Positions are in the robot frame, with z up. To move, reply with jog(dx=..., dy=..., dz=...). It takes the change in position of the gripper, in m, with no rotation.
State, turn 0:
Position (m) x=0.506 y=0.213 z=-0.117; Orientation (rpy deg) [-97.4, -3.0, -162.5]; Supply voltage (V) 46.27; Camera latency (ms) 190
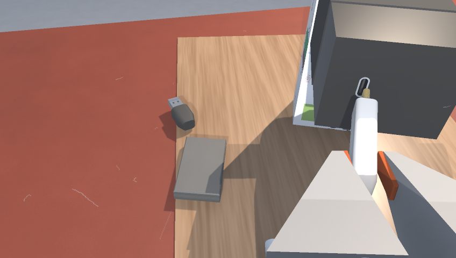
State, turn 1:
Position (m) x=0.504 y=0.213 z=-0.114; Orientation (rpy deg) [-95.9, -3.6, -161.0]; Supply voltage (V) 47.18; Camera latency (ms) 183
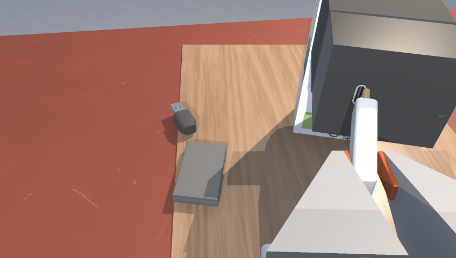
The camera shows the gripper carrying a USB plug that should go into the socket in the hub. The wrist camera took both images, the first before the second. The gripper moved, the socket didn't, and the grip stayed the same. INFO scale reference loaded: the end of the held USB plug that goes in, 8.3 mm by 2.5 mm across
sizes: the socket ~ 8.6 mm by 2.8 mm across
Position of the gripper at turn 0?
x=0.506 y=0.213 z=-0.117
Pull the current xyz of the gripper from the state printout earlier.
x=0.504 y=0.213 z=-0.114
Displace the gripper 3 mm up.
jog(dx=0.000, dy=0.000, dz=0.003)
